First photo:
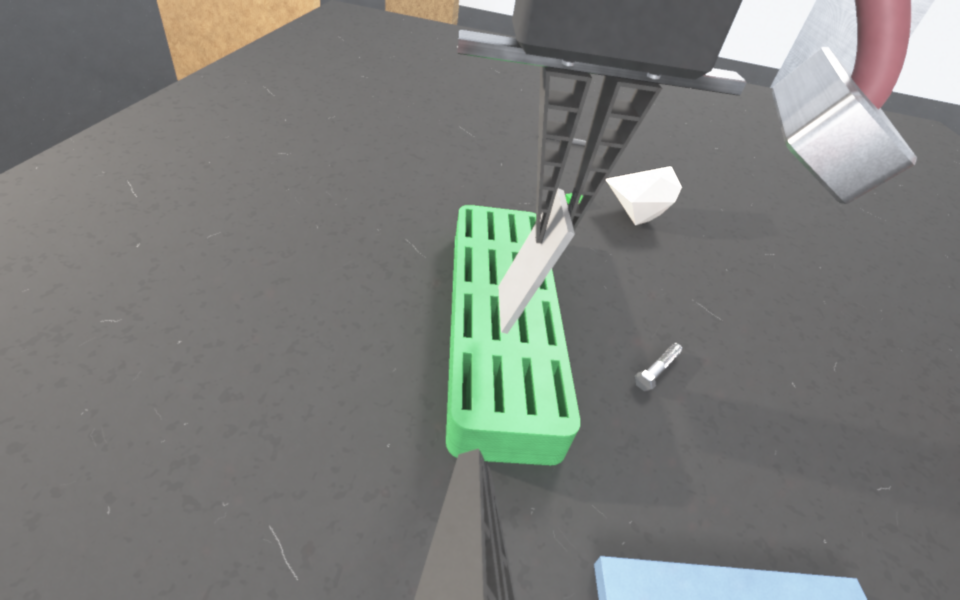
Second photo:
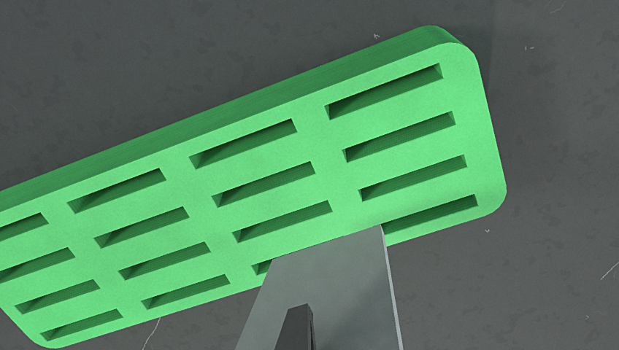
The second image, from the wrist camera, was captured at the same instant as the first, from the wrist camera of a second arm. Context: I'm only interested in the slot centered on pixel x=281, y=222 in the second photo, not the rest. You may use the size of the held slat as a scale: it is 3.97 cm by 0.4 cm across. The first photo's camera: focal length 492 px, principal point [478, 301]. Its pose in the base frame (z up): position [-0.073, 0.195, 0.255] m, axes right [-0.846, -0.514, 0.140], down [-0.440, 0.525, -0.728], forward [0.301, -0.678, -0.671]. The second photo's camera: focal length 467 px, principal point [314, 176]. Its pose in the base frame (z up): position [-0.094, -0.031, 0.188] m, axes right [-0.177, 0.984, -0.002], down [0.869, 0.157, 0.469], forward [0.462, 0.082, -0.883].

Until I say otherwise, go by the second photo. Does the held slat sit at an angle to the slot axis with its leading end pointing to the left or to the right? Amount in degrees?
right, 5°
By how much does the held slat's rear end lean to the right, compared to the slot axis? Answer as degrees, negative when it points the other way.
-5
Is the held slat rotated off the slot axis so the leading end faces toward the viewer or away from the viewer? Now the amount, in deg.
away, 14°
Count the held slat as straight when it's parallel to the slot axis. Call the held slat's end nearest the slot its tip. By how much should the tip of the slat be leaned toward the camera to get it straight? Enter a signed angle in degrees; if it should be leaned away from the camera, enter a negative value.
14°
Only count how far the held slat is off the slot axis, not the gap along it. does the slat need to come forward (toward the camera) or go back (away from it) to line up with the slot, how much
back, 7.3 mm
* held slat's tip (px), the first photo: [502, 309]
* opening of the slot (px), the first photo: [495, 317]
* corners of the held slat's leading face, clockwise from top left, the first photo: [498, 286], [504, 288], [507, 334], [500, 332]
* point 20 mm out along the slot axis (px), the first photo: [500, 294]
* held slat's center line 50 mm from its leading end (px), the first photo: [541, 247]
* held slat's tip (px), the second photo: [327, 246]
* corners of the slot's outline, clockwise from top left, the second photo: [231, 232], [327, 200], [332, 211], [238, 243]
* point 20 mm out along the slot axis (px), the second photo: [278, 253]
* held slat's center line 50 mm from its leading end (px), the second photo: [315, 326]
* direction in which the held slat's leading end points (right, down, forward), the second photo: [0.09, -0.24, 0.97]
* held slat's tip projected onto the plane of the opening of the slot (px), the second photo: [326, 208]
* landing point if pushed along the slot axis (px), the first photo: [495, 337]
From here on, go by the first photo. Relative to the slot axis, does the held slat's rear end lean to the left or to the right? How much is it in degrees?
right, 15°
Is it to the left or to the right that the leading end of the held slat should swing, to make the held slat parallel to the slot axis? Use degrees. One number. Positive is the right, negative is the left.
15
